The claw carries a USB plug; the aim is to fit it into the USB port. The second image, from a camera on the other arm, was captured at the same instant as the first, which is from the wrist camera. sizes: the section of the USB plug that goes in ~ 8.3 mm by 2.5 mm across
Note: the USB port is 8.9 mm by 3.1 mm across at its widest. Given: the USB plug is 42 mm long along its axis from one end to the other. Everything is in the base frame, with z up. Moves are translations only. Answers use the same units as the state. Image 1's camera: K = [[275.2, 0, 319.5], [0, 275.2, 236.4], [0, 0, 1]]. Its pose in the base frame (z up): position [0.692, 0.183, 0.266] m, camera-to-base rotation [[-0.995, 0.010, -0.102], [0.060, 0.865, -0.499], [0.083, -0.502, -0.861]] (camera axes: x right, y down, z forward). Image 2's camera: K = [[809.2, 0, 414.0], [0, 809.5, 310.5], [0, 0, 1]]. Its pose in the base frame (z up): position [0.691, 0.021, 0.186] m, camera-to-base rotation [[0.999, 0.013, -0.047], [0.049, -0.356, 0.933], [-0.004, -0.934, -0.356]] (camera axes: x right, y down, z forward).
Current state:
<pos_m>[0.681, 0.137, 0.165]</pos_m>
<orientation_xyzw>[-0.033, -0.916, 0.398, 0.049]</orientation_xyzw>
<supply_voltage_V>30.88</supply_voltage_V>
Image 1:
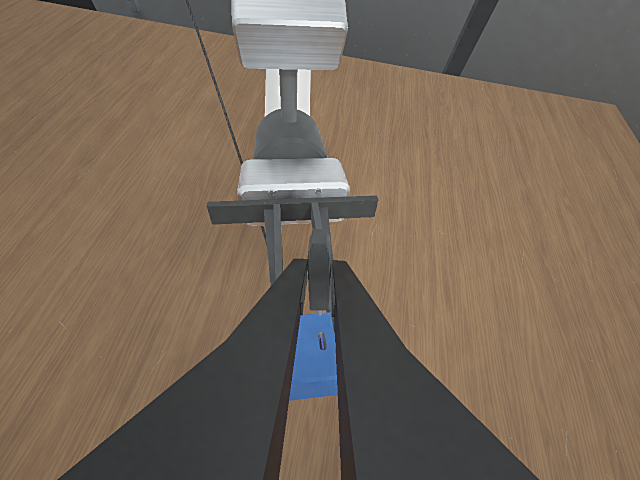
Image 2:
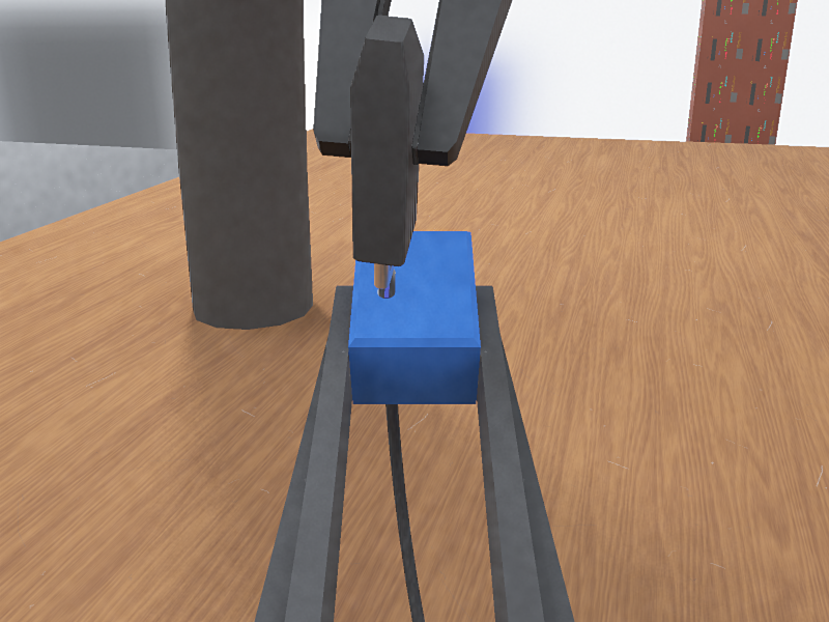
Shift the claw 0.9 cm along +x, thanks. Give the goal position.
[0.690, 0.137, 0.165]

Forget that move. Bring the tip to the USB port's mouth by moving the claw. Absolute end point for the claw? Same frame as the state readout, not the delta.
[0.680, 0.150, 0.159]
